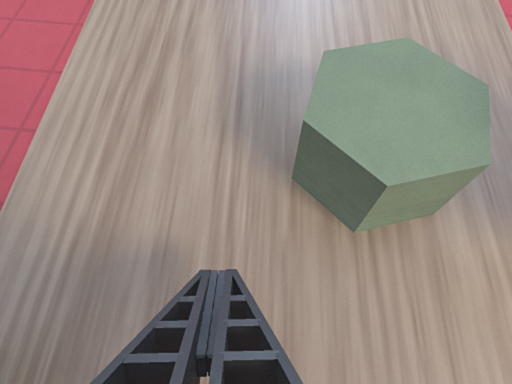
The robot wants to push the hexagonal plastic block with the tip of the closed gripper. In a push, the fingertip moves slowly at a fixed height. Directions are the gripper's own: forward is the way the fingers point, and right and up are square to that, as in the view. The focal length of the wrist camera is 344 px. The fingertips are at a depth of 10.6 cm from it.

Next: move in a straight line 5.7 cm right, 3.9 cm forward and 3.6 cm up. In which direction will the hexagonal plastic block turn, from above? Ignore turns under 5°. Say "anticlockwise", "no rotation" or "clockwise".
no rotation

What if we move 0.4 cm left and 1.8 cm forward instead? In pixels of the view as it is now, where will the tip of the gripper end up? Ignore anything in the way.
[212, 249]

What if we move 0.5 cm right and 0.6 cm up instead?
[235, 261]

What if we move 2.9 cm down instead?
[222, 350]

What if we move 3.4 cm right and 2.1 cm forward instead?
[316, 243]

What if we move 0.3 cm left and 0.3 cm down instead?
[209, 286]
